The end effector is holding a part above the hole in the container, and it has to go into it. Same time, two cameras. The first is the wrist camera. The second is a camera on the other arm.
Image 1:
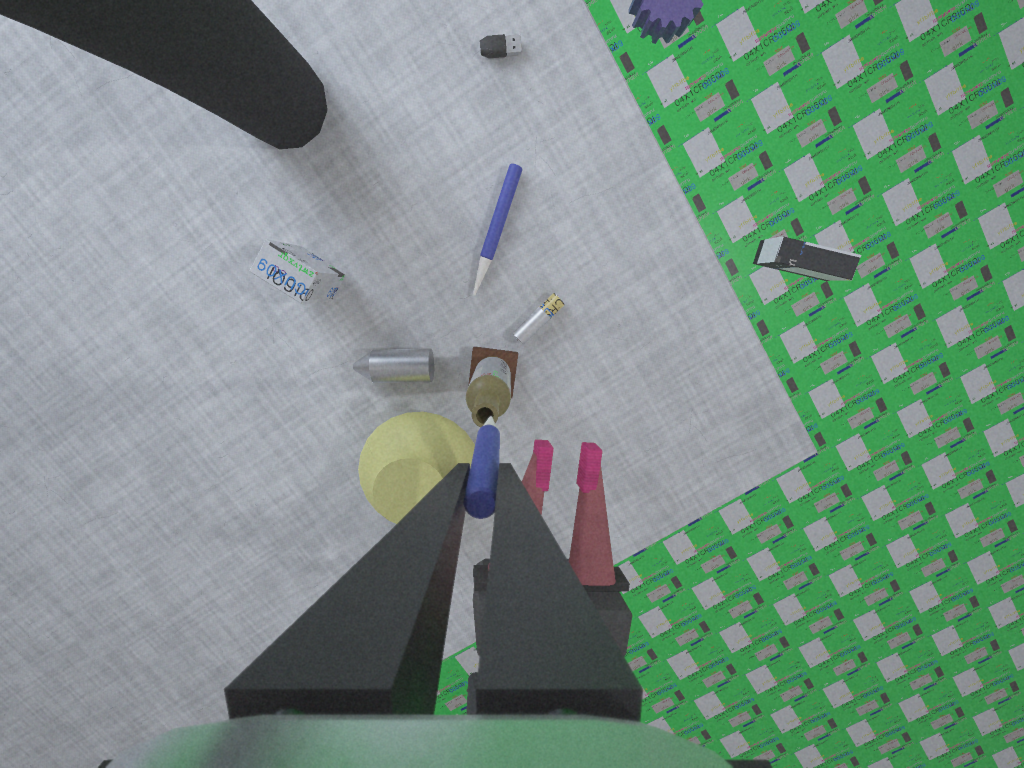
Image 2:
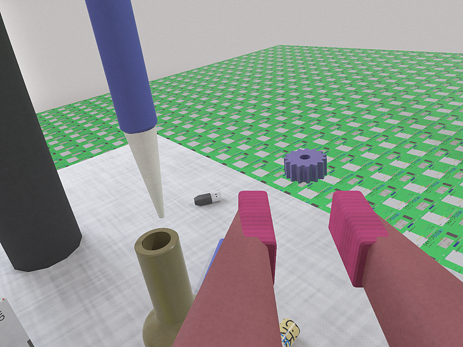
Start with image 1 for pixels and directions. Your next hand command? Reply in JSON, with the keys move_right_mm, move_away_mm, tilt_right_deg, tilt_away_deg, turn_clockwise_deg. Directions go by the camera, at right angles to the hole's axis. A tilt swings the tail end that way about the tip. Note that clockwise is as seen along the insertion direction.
{"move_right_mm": -3.6, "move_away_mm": 1.7, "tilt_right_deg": 0, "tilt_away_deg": 2, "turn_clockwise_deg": 0}
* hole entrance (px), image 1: [484, 415]
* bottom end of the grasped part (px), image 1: [490, 418]
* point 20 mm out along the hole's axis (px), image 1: [483, 425]
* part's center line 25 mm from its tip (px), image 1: [489, 430]
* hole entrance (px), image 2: [156, 240]
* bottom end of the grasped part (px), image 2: [161, 216]
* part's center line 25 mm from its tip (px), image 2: [145, 150]
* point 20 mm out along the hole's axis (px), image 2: [142, 192]
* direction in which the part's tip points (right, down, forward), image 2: [0.12, 0.89, 0.44]
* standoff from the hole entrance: 9 mm
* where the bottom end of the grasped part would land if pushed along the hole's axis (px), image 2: [167, 237]
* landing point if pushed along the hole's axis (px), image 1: [491, 413]
